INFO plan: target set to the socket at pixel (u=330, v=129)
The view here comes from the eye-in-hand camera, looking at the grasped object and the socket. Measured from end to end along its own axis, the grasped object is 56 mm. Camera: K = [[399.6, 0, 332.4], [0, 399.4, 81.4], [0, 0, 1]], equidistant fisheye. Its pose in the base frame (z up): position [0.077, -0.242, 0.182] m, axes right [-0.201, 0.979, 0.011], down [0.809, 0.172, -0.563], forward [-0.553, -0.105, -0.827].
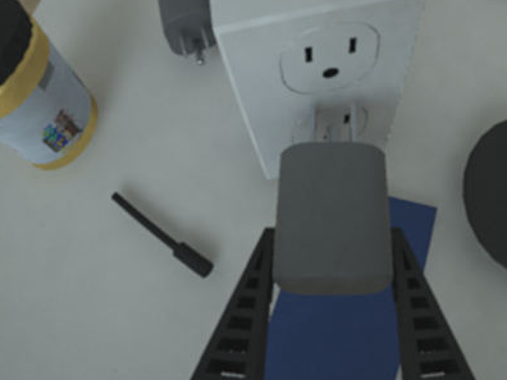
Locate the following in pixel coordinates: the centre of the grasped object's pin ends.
(332, 117)

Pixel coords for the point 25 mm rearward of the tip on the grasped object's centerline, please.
(332, 185)

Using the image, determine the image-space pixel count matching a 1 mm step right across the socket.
2.6

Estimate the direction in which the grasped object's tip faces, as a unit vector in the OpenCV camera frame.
[0.00, -0.78, 0.62]

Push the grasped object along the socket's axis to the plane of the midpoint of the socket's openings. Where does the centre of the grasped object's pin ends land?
(329, 107)

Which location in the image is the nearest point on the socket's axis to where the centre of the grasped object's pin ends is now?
(333, 139)

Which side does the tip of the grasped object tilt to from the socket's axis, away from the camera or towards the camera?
Away

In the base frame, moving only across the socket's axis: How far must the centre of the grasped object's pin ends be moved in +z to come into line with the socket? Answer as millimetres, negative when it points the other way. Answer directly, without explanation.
-17

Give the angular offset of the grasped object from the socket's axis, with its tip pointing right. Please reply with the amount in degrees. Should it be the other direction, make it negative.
14.7

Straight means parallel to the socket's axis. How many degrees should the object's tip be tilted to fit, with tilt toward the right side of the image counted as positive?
-14.7°

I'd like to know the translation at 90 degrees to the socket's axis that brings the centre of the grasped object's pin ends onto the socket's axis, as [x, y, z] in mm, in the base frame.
[-0.1, 0.3, -16.7]

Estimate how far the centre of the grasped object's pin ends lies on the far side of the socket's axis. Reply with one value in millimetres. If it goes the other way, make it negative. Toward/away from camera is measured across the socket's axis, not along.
-17

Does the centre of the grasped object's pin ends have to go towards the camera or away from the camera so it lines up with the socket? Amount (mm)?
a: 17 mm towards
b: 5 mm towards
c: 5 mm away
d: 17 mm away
d

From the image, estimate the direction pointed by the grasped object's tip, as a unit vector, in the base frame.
[-0.98, -0.20, -0.08]
